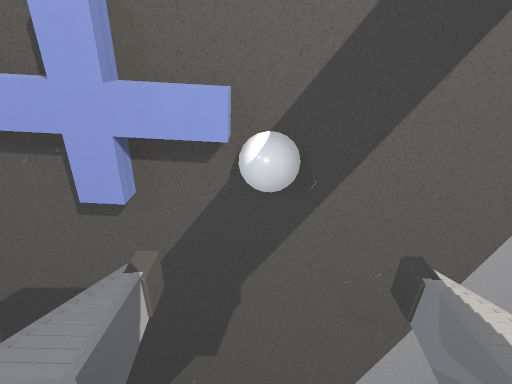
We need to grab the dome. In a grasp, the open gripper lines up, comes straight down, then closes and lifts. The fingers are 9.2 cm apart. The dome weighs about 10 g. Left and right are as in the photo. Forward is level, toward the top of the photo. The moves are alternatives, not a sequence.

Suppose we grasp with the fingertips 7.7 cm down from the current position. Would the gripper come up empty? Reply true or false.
true

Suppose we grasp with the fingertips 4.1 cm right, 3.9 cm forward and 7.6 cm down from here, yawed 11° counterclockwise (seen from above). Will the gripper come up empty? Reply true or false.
true

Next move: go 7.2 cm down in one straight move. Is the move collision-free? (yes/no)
yes
